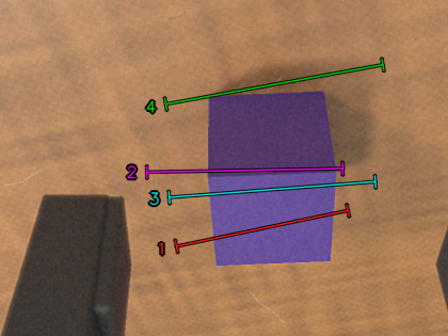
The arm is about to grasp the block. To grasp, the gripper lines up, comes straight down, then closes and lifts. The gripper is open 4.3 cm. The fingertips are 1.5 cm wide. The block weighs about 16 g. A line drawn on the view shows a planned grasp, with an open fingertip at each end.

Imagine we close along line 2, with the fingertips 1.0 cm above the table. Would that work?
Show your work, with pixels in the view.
Open fingertips: (146, 172) and (342, 168)
Way in: clear.
The fingers overlap it by 1.3 cm from their tips.
Width at the pads: 2.5 cm
Once gripped, the pads press on it head-on.
Weight: about 16 g
Center of mass: (269, 178), 0.1 cm horizontally from the middle of where it's gripped
The pads can hold that.
Answer: Yes
